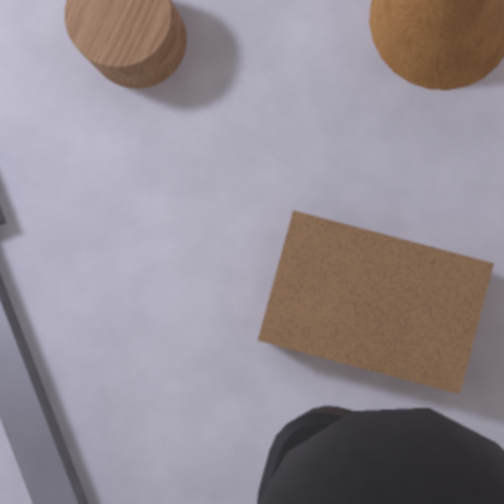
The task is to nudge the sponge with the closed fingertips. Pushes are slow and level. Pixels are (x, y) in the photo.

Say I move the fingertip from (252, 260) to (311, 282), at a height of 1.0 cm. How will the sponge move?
It slides along with almost no turn.
